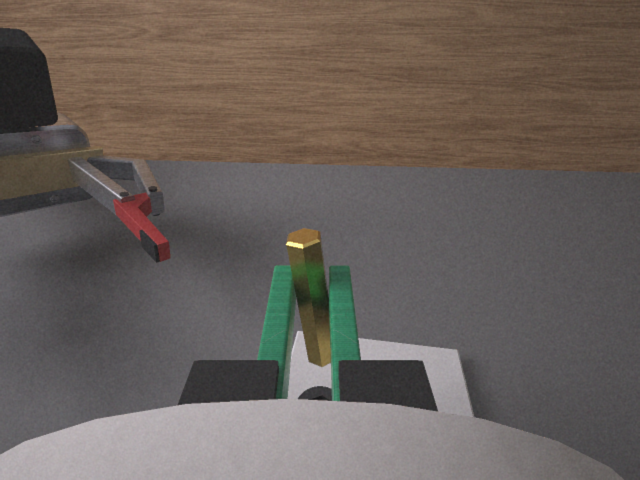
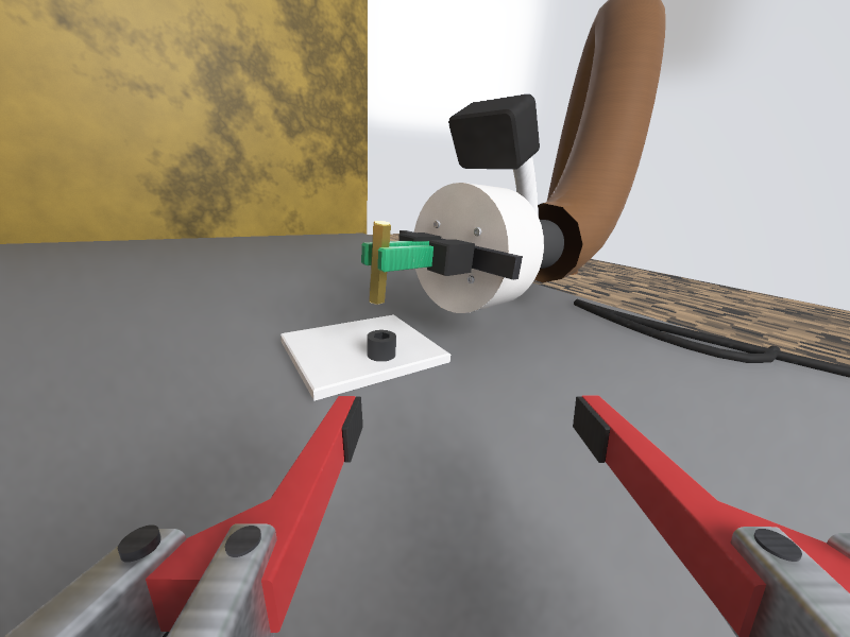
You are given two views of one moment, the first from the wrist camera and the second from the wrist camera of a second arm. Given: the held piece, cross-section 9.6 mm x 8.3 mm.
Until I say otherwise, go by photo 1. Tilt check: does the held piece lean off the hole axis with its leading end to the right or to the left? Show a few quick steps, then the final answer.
Leading end at (322, 355)
30 mm back along its center line: (310, 278)
If it were straight, that would be at (323, 279)
The difference has a component of 13.1 px to the left
At about 3.76 px/mm, that's 13.1 / 3.76 = 3.5 mm
Its back end leans asin(3.5 / 30) = 7° that way, so its leading end points to the right
So: Right
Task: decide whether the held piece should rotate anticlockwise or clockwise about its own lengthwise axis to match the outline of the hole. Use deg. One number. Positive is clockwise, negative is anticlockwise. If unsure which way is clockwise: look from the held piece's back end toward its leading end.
9
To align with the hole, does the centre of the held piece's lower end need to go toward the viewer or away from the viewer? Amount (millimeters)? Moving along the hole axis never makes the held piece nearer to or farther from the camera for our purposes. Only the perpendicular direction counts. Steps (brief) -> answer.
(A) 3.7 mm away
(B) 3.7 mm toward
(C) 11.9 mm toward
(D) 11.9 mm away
Photo 1: leading end at (322, 355), hole at (320, 408)
Photo 2: leading end at (376, 301), hole at (381, 335)
Let g be the gap along the axis, d the offset away from photo 1's camera, and s the offset to the right in photo 1
s ≈ 0.6 mm
In photo 1 it looks 14.7 mm out along the axis: 0.53 g + 0.85 d = 14.7
In photo 2 it looks 19.1 mm out along the axis: 0.91 g - 0.25 d + 0.35 s = 19.1
Solving: g = 21.8 mm, d = 3.7 mm
So: B
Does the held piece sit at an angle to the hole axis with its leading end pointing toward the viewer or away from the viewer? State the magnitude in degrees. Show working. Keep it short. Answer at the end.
Leading end at (322, 355)
30 mm back along its center line: (310, 278)
If it were straight, that would be at (323, 279)
The difference has a component of 1.0 px away from the viewer
At about 2.33 px/mm, that's 1.0 / 2.33 = 0.4 mm
Its back end leans asin(0.4 / 30) = 1° that way, so its leading end points toward the viewer
So: 1° toward
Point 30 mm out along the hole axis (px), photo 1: (320, 346)
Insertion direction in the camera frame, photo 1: [0.00, 0.85, 0.52]
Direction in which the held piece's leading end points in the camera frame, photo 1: [0.11, 0.86, 0.50]
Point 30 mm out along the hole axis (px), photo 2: (382, 286)
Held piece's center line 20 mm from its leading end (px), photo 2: (379, 267)
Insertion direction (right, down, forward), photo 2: [-0.07, 0.93, 0.37]
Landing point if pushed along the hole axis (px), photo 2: (376, 336)
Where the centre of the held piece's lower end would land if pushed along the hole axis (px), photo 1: (321, 398)
